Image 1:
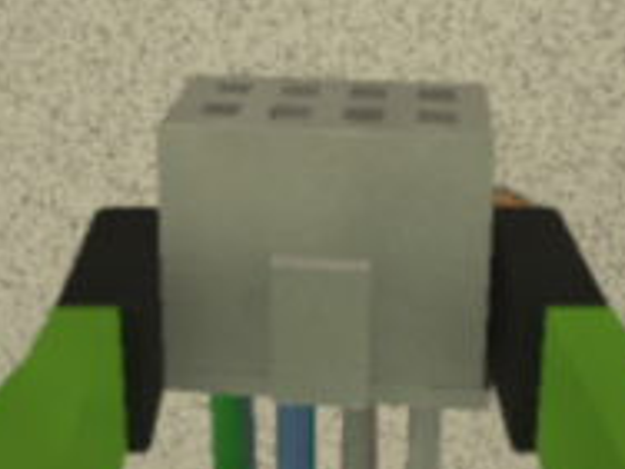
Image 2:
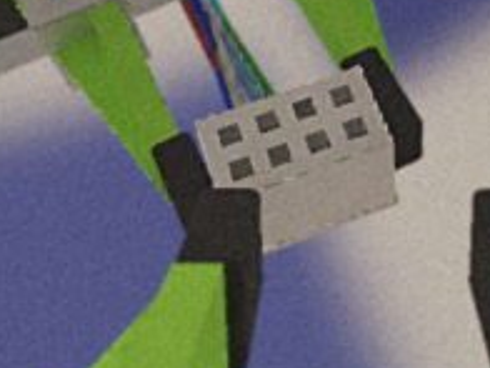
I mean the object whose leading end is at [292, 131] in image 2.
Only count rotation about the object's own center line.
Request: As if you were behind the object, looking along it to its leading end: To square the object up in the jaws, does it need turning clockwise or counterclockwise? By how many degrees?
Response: Clockwise, 6°
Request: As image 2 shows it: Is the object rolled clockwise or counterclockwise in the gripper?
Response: Clockwise
